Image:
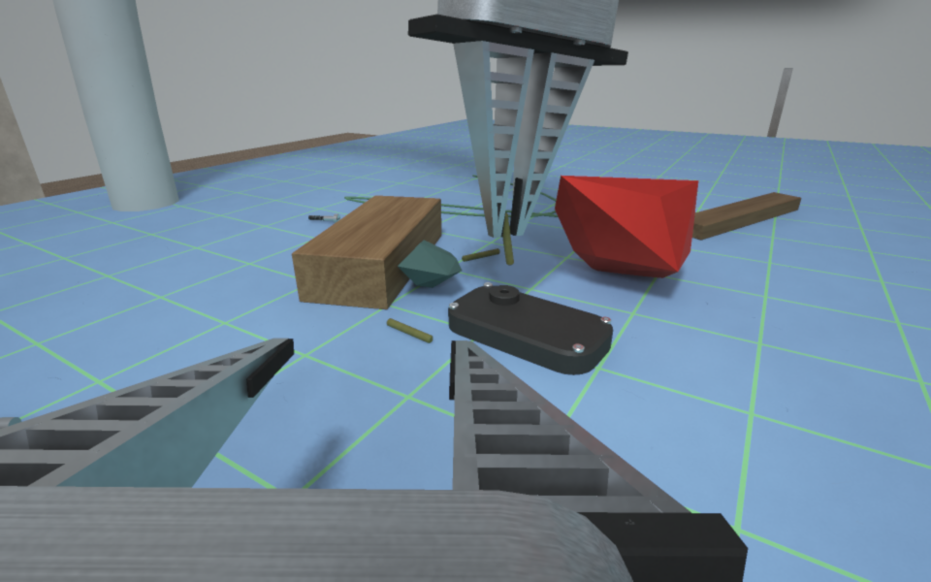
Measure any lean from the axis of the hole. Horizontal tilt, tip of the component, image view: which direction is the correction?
Left
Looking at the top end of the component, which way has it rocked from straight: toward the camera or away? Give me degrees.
Toward the camera, 9°
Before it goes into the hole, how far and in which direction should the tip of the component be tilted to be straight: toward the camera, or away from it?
9° toward the camera
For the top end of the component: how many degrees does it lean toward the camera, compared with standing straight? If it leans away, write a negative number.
+9°
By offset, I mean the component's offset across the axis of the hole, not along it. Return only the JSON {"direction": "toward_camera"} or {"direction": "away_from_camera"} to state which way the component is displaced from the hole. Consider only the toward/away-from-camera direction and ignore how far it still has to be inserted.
{"direction": "away_from_camera"}
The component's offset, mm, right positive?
2.4 mm
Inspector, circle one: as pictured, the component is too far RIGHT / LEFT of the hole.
Right
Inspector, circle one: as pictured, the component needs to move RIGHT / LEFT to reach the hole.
Left
